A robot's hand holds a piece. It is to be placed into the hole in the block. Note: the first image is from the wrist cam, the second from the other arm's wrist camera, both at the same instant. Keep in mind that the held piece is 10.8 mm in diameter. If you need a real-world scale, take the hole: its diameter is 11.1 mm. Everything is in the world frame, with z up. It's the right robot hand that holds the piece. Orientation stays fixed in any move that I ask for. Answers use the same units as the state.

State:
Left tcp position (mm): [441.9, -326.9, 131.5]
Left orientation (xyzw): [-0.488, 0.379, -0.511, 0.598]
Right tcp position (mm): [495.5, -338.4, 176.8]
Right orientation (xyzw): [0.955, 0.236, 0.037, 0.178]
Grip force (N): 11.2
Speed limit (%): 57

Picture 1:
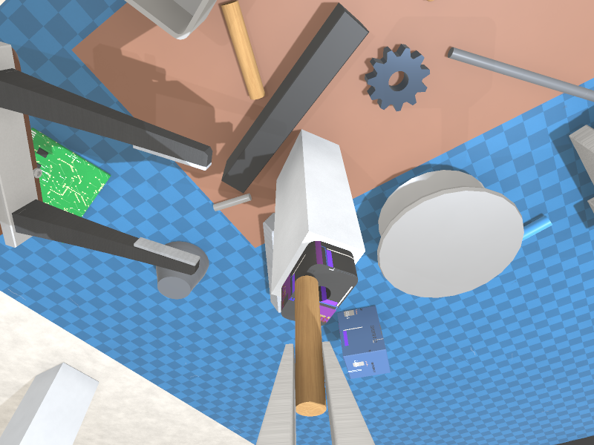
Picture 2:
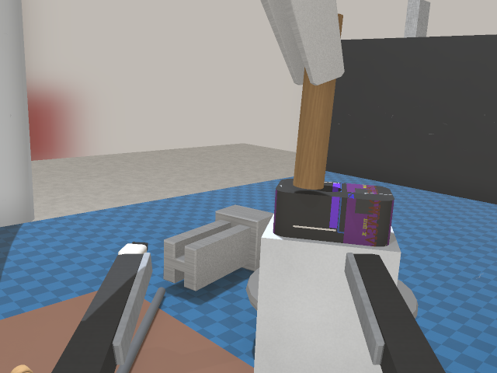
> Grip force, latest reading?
11.2 N
